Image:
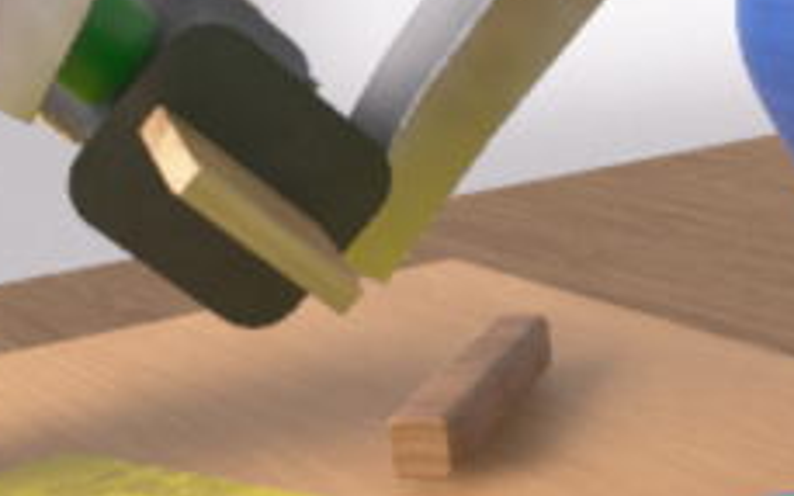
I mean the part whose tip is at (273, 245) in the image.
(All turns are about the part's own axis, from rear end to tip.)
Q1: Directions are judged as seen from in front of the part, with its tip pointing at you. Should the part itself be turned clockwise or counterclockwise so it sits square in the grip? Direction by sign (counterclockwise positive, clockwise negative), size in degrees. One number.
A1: 12.7
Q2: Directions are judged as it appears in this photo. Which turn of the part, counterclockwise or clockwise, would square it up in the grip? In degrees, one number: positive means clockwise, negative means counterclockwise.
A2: -12.7
